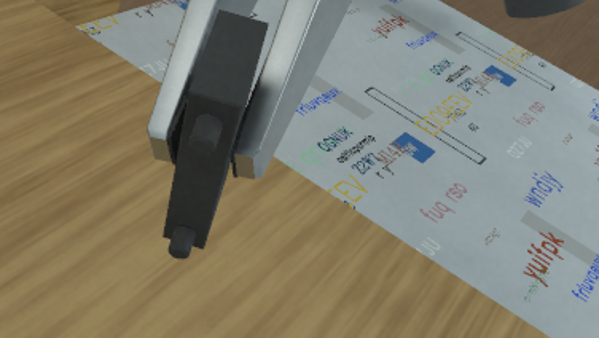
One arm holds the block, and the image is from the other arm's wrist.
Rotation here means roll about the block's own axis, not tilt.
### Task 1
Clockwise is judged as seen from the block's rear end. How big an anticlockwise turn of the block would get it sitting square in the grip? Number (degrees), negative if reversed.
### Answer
-14

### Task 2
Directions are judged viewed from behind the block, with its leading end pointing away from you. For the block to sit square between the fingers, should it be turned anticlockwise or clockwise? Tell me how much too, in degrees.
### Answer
14 degrees clockwise

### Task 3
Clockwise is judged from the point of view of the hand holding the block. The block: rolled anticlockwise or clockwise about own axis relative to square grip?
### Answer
Anticlockwise
